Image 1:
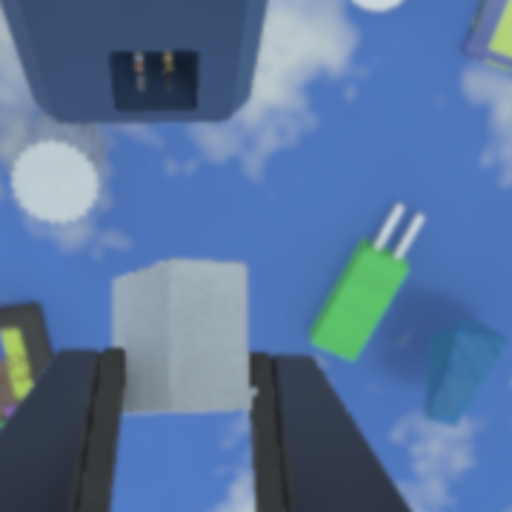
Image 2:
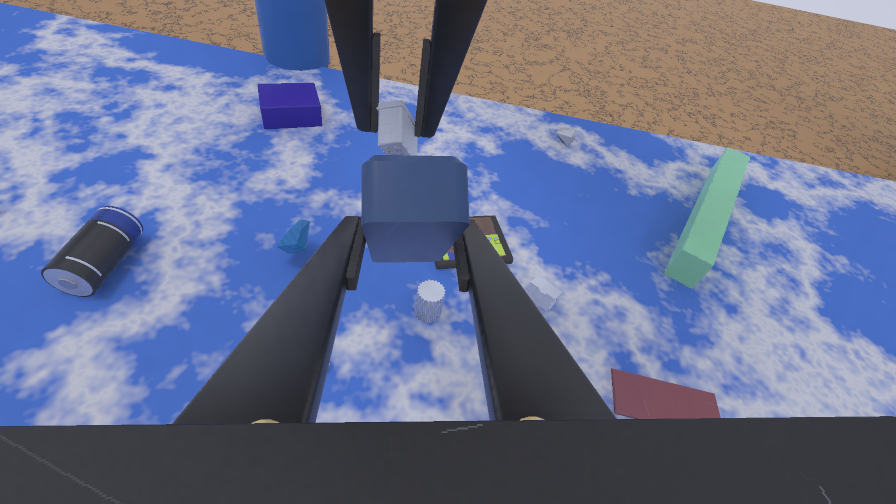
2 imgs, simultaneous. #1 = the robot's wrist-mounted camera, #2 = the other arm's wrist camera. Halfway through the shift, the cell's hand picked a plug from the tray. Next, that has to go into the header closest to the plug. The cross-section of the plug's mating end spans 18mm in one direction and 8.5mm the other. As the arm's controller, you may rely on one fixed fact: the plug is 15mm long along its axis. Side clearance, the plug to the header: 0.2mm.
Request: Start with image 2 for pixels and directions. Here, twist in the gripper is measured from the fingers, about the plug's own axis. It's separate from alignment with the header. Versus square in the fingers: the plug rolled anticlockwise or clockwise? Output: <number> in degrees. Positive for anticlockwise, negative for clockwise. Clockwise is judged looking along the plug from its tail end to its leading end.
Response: -22
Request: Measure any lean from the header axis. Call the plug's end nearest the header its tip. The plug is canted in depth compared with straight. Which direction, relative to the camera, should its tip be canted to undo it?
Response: Away from the camera
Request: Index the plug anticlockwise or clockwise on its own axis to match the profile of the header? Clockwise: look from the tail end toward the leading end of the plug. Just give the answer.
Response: anticlockwise
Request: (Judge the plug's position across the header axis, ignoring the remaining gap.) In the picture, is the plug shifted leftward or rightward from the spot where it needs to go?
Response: It's shifted leftward.
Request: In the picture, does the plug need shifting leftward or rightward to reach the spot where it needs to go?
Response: It needs shifting rightward.
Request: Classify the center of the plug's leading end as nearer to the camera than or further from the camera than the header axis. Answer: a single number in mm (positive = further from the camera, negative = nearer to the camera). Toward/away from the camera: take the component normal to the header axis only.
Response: 1.2
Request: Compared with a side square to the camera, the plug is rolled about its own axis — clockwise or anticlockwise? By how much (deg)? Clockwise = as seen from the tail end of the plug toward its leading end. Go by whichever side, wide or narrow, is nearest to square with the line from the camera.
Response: clockwise, 20°
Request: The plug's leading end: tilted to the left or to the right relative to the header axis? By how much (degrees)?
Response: left, 2°
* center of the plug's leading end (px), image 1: [176, 271]
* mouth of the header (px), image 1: [155, 83]
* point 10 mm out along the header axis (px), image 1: [160, 178]
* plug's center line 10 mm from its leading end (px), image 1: [178, 367]
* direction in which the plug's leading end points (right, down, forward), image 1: [-0.01, -1.00, -0.02]
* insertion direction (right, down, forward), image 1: [-0.06, -1.00, 0.03]
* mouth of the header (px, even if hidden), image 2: [402, 208]
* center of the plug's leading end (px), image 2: [398, 155]
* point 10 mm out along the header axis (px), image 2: [402, 180]
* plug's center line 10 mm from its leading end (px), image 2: [399, 128]
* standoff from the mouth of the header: 19.5 mm
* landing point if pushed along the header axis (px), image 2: [399, 209]
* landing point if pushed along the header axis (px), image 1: [166, 87]
